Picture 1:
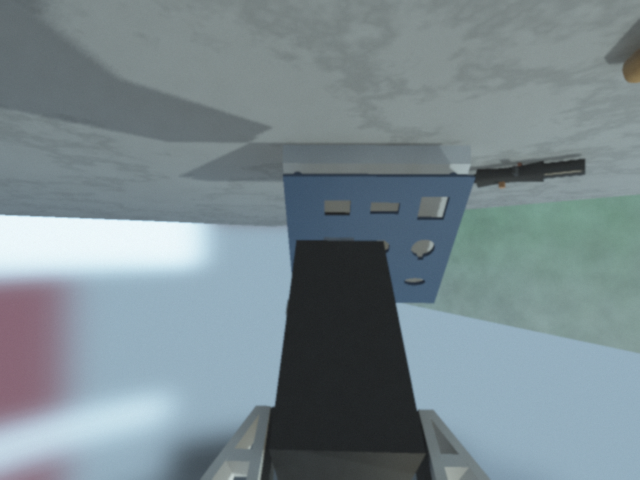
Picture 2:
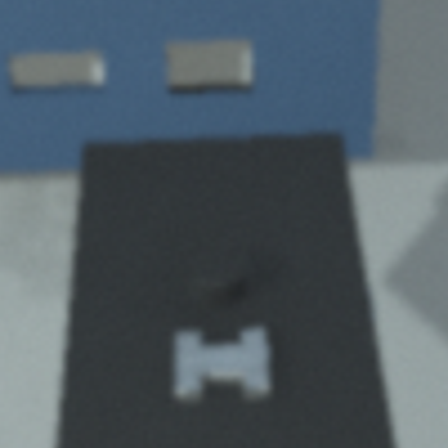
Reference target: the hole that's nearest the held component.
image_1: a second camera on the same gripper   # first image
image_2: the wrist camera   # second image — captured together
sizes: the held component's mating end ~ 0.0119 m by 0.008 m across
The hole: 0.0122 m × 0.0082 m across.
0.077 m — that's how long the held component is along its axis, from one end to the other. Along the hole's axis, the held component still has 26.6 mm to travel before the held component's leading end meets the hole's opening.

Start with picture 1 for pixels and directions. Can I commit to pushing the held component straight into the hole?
Yes. It's lined up and straight, so push it straight in.
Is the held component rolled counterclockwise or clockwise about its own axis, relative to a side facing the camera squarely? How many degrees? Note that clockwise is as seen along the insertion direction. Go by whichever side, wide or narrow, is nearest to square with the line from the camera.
clockwise, 2.8 degrees
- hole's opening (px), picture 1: (337, 208)
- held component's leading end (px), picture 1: (338, 244)
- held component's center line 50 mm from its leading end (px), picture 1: (341, 357)
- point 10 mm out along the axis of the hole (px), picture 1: (337, 220)
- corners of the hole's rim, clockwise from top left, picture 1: (324, 200), (350, 200), (350, 215), (324, 215)
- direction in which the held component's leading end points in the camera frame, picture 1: [0.03, -0.63, 0.78]
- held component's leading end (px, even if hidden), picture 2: (213, 166)
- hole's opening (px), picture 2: (209, 67)
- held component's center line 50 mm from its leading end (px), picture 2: (224, 425)
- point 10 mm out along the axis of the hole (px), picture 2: (211, 102)
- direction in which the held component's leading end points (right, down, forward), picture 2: [-0.03, -0.64, 0.77]
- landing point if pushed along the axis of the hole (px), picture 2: (209, 67)
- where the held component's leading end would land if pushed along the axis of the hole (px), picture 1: (337, 208)
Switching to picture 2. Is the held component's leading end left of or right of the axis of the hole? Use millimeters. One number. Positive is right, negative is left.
0.0
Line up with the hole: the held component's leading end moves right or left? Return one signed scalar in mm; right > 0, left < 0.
0.0
